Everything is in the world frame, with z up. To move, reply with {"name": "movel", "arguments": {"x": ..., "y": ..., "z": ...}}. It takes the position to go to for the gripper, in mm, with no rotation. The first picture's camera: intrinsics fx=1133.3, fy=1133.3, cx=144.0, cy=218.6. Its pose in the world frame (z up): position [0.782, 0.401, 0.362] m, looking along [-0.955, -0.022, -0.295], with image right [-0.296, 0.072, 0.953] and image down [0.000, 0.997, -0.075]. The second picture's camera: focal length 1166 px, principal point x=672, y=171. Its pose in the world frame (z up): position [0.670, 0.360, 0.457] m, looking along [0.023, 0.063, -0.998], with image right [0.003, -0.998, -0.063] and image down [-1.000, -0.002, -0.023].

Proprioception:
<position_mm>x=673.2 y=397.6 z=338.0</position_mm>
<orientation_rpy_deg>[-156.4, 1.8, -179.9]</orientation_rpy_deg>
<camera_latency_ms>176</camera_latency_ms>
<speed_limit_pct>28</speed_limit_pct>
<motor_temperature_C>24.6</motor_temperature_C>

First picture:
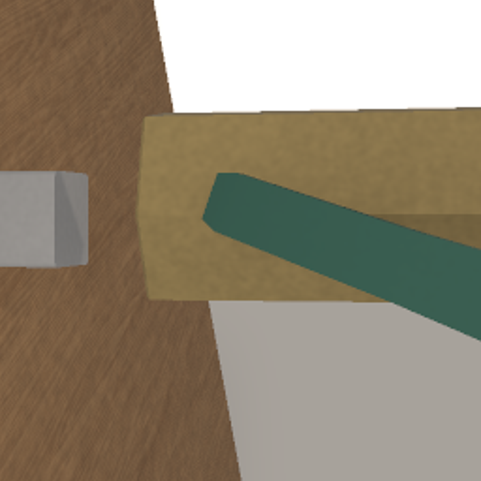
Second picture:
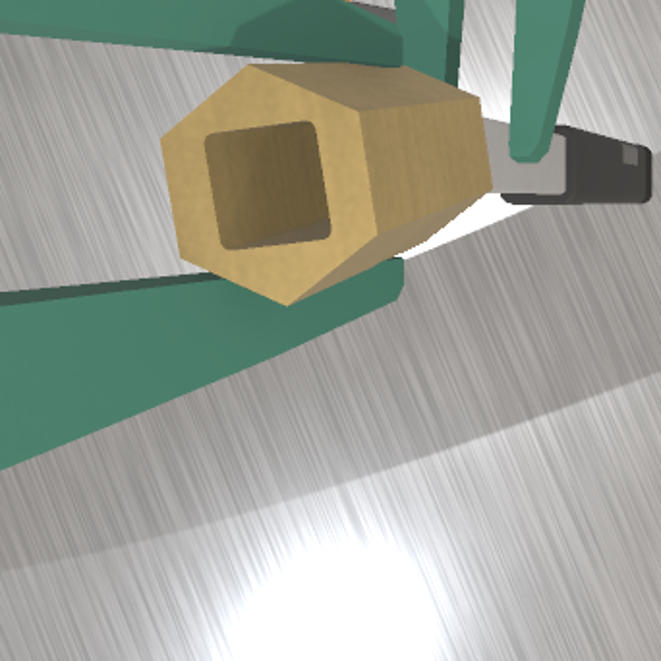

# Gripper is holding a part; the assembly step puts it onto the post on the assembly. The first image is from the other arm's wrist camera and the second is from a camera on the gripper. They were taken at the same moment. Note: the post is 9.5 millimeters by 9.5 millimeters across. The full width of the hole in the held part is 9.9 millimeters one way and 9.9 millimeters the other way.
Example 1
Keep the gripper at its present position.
{"name": "movel", "arguments": {"x": 673.2, "y": 397.6, "z": 338.0}}

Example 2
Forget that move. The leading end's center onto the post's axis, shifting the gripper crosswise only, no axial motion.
{"name": "movel", "arguments": {"x": 673.7, "y": 399.2, "z": 337.9}}
